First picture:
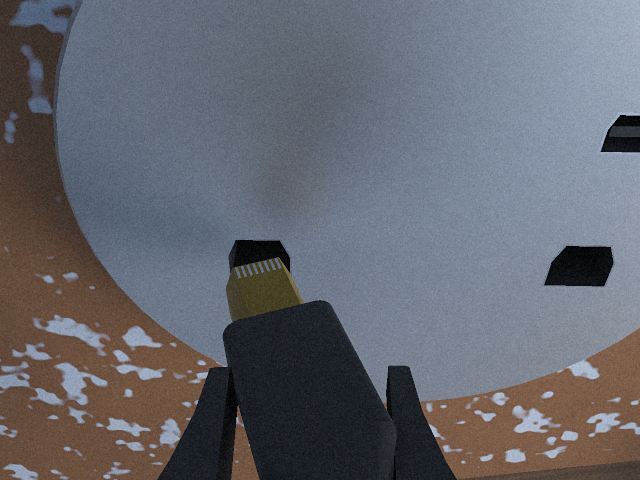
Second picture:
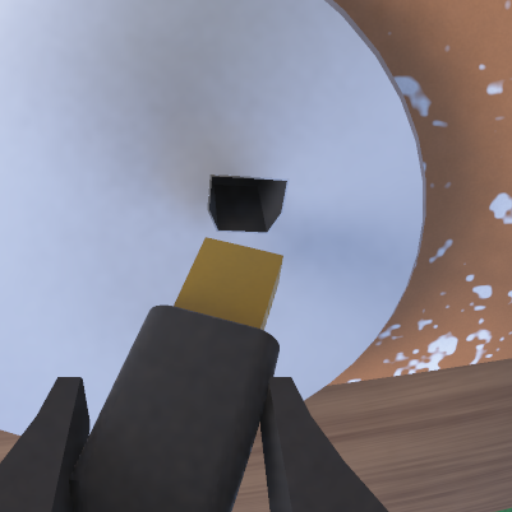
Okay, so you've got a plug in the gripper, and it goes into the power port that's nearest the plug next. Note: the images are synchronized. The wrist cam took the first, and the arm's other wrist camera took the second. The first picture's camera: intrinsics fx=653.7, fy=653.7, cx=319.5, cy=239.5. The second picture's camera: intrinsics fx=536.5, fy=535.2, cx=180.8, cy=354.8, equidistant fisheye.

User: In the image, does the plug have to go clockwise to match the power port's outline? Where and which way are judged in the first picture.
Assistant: Yes.
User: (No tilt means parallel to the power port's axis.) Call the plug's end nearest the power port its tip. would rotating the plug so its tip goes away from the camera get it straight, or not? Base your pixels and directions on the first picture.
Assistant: no
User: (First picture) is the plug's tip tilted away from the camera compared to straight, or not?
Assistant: yes
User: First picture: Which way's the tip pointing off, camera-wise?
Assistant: Away from the camera.
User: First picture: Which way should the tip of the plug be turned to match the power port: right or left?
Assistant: Right
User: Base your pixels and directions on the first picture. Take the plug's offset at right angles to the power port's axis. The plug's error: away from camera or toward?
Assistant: Toward the camera.
